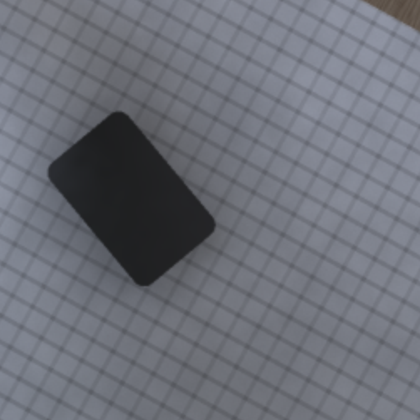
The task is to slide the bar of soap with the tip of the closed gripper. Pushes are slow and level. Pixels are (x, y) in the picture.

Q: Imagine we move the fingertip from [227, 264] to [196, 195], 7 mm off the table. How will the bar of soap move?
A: It slides, and turns counterclockwise by about 25° (seen from above).
